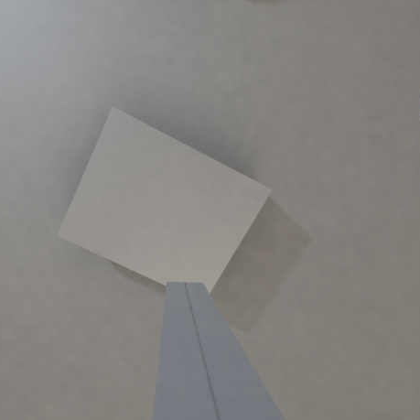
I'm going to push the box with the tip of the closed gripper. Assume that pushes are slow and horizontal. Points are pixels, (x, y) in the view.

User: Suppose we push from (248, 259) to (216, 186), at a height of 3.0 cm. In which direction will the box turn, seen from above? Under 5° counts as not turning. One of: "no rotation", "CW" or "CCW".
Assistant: CCW
